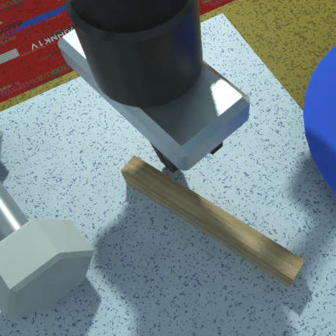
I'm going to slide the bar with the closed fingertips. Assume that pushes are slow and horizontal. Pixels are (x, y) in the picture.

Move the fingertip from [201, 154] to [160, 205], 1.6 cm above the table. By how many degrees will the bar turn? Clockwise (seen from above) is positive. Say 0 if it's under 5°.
-19
